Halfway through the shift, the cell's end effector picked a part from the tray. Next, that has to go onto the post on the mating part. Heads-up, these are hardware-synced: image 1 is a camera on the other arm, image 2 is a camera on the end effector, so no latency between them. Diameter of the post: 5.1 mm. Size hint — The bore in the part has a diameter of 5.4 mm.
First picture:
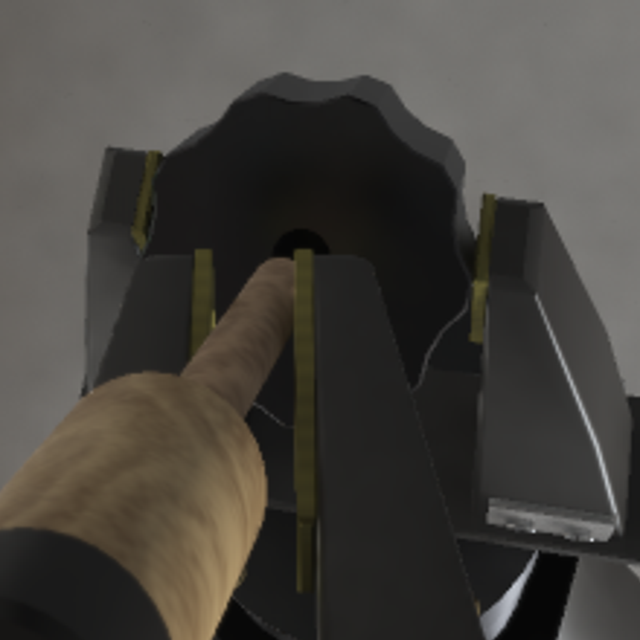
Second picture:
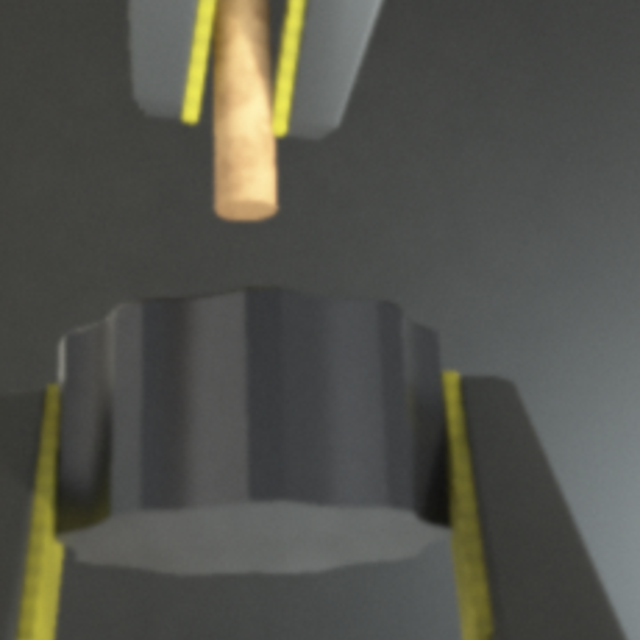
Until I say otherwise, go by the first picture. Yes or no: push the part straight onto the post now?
Yes. It's lined up and straight, so slide it straight on.

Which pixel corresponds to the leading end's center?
[301, 258]

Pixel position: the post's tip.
[281, 288]

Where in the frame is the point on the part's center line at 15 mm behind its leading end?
[321, 225]

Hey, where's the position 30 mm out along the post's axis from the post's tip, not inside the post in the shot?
[327, 217]

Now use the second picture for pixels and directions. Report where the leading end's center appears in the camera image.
[249, 344]

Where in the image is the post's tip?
[246, 210]

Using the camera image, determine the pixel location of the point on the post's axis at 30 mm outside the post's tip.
[255, 577]

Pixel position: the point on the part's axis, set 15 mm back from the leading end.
[253, 533]

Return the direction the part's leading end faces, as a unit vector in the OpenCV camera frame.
[-0.03, -0.88, 0.47]

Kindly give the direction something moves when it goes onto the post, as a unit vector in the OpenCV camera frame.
[-0.03, -0.88, 0.47]

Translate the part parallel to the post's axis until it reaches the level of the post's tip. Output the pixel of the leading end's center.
[246, 209]

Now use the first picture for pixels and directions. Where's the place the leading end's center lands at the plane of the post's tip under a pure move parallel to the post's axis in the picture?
[281, 289]
